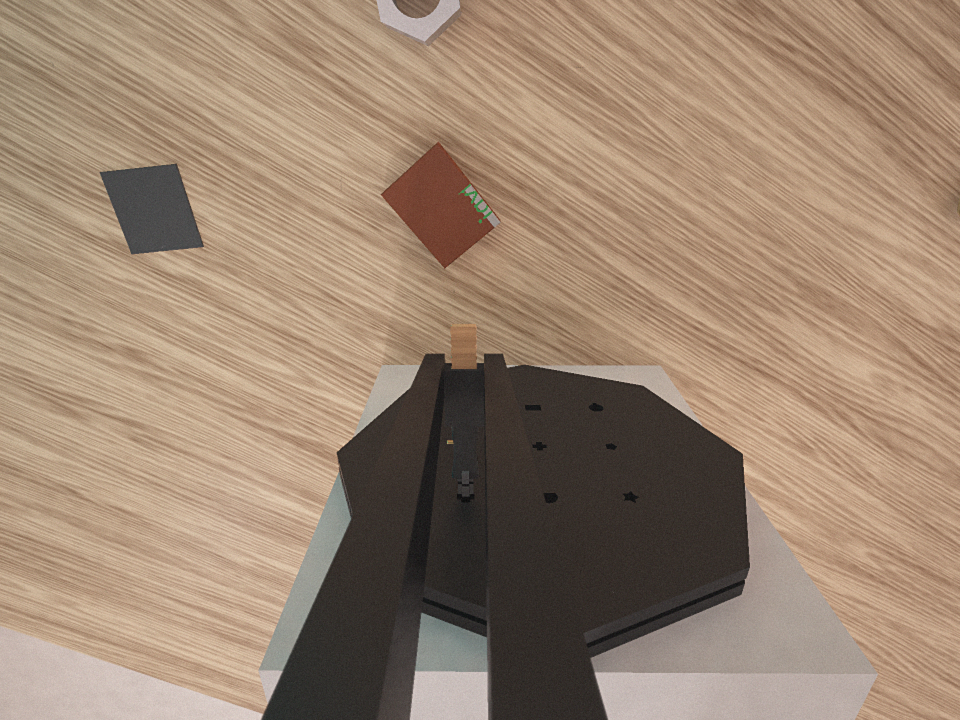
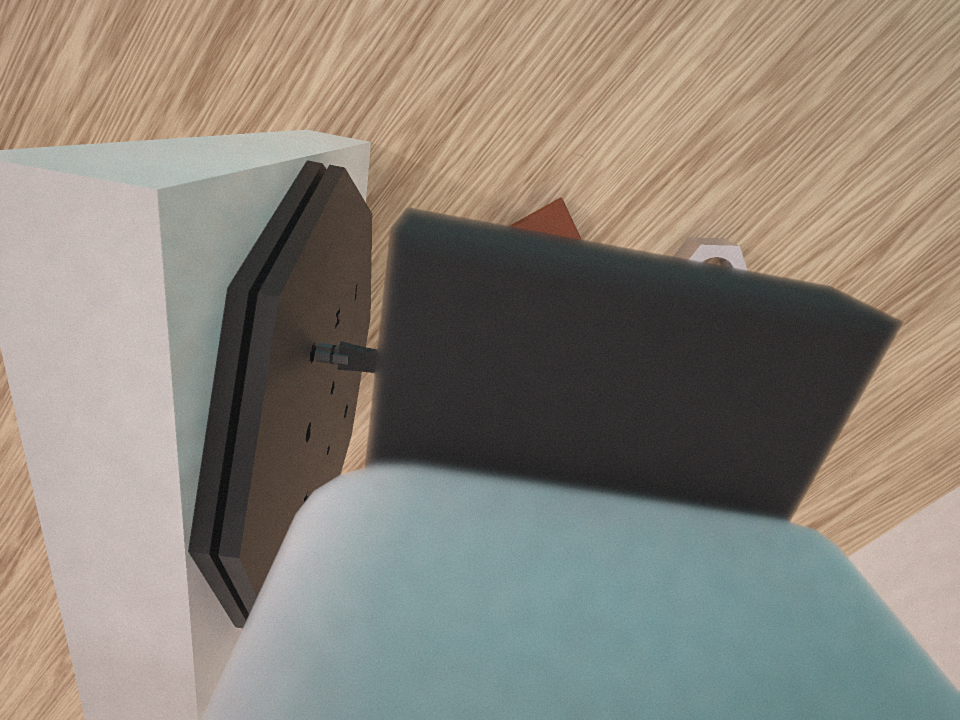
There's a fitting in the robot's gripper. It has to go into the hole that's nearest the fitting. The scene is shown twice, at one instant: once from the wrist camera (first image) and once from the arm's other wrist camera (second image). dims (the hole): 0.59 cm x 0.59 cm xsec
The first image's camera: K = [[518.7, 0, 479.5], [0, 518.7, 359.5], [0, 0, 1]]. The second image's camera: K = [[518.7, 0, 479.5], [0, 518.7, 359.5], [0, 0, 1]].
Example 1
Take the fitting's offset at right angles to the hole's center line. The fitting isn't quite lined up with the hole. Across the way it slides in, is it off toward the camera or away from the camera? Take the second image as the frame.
away
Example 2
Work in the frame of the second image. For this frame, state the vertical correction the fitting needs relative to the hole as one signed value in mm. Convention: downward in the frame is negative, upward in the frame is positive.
-1 mm
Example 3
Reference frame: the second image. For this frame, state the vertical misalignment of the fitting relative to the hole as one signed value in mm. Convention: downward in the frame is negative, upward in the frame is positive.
+1 mm
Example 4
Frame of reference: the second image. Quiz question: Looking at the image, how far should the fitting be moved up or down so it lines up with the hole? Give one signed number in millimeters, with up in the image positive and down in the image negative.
-1 mm
